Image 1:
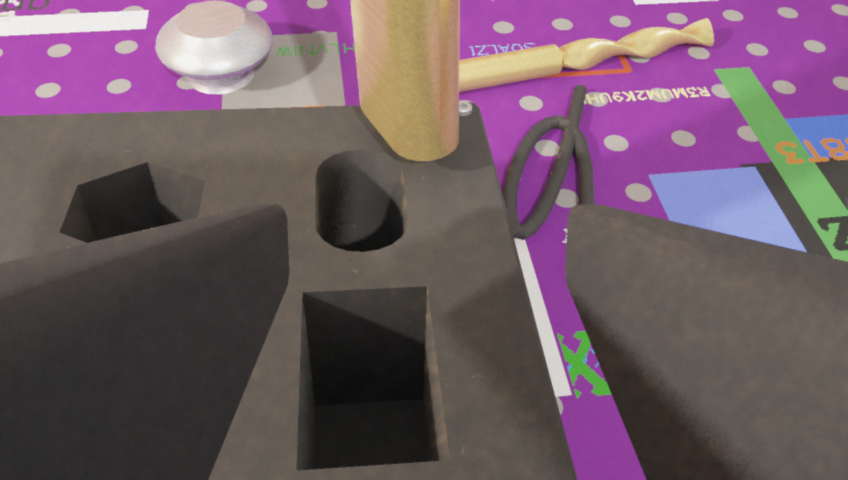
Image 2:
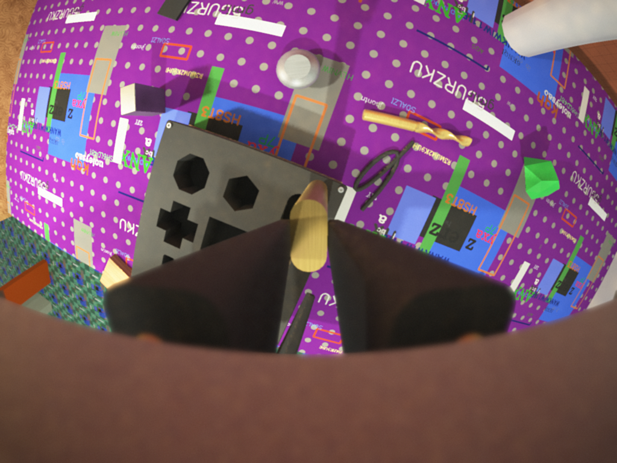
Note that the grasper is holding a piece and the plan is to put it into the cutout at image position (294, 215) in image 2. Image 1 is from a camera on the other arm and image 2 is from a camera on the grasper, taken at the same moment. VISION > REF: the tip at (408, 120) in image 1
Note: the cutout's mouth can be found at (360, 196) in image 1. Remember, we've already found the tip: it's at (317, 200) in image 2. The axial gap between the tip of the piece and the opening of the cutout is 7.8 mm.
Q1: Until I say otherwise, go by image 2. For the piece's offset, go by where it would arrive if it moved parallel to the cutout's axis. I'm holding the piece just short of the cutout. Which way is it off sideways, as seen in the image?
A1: Right.
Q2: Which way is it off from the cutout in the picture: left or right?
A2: Right
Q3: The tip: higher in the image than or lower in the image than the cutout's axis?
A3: Higher
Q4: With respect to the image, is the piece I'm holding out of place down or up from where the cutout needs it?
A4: up
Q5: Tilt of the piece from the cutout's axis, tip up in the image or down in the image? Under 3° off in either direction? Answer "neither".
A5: neither
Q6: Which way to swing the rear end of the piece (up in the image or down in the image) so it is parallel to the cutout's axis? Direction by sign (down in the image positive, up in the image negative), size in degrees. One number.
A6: -1.4
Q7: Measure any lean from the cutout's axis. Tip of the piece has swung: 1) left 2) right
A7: 2
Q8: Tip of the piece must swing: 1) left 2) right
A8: 1
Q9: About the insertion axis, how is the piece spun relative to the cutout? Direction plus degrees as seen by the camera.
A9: CCW 22.2°
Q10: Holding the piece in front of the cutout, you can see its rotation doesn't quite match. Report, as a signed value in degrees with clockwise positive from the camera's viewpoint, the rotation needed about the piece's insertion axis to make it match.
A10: +22.2 degrees
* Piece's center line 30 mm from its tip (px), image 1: (403, 18)
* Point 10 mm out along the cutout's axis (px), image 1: (359, 164)
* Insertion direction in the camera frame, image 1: [-0.02, 0.75, 0.66]
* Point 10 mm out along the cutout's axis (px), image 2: (294, 217)
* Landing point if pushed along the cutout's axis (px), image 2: (317, 198)
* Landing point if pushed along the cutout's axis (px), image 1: (408, 145)
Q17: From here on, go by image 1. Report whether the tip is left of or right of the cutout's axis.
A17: Right
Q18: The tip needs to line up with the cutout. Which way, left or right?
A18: Left
